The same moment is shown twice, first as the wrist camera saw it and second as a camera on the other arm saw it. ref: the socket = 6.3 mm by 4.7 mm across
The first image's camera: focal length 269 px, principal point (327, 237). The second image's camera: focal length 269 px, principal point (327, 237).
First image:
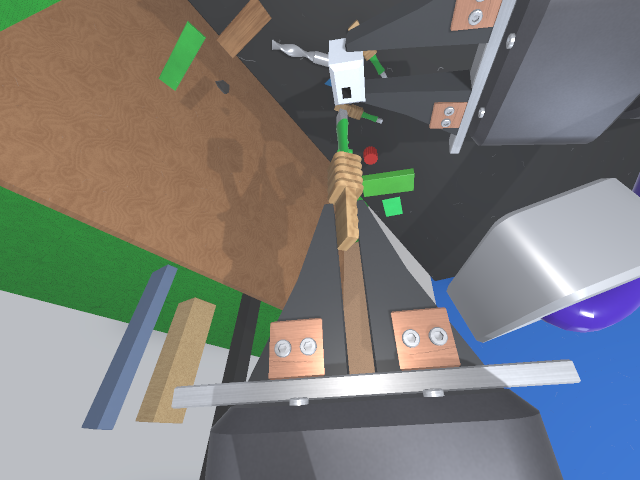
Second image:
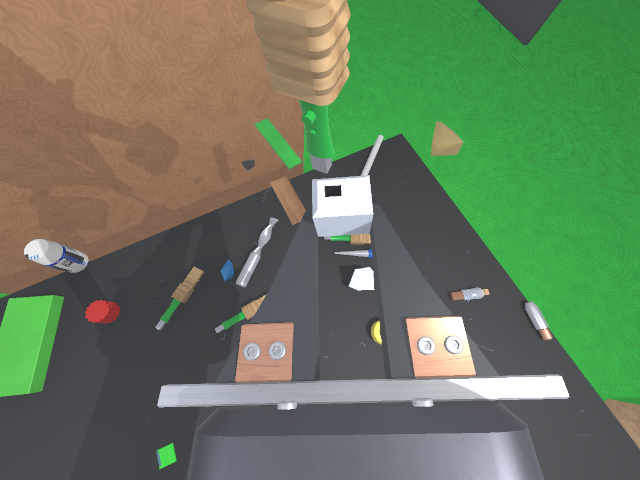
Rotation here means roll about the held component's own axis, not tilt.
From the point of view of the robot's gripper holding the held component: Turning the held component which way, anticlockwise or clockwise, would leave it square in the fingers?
Anticlockwise

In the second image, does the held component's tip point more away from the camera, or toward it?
Away
